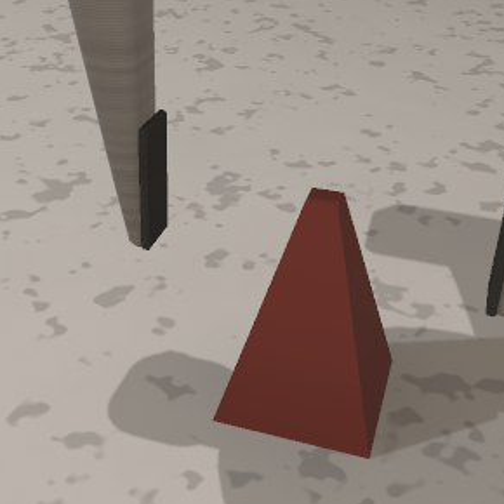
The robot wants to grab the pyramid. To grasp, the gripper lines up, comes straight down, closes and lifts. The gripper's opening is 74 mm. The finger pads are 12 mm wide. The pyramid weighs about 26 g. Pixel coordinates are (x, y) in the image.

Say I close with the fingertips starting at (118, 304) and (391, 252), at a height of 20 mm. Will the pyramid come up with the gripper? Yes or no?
No
